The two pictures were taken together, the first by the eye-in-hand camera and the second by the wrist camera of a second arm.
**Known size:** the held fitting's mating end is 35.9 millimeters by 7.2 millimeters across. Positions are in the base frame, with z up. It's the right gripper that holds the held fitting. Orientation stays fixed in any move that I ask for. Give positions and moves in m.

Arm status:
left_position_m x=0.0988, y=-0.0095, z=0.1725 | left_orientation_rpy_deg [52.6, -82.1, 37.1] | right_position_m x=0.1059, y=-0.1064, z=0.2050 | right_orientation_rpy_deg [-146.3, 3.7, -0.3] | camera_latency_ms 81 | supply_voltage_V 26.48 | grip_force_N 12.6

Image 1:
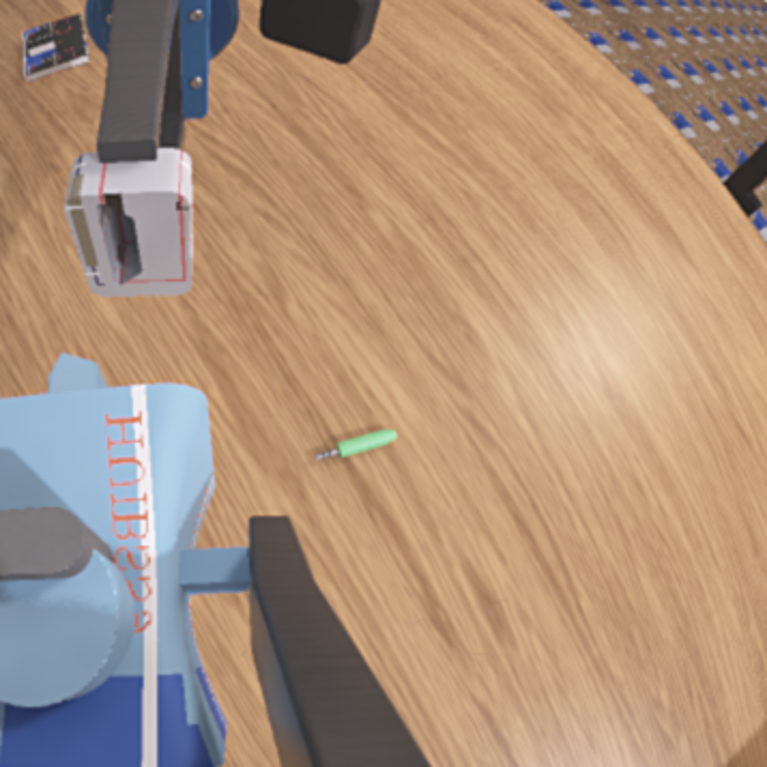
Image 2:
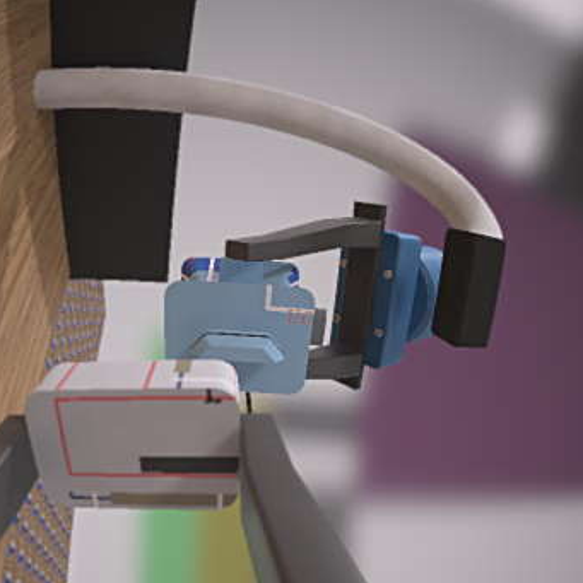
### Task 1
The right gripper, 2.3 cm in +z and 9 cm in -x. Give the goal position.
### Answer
x=0.0159, y=-0.1064, z=0.2280
